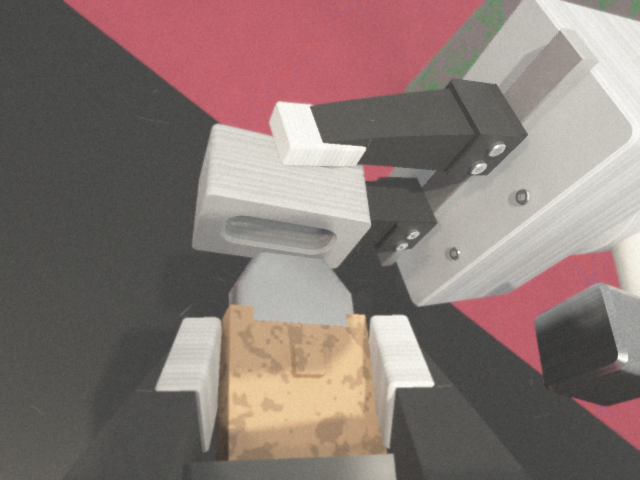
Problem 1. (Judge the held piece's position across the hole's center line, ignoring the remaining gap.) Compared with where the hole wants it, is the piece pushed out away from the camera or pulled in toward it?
Pulled in

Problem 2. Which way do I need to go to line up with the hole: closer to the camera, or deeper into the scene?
Deeper into the scene.

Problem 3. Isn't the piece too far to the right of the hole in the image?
Yes

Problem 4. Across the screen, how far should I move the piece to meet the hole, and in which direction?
2.2 mm to the left

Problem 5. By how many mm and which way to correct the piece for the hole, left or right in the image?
2.2 mm left

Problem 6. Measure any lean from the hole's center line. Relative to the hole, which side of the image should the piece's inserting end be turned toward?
Right

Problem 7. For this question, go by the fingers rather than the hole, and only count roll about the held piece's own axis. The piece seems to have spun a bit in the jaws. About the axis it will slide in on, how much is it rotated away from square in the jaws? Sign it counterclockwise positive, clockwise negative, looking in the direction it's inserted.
-19.6°
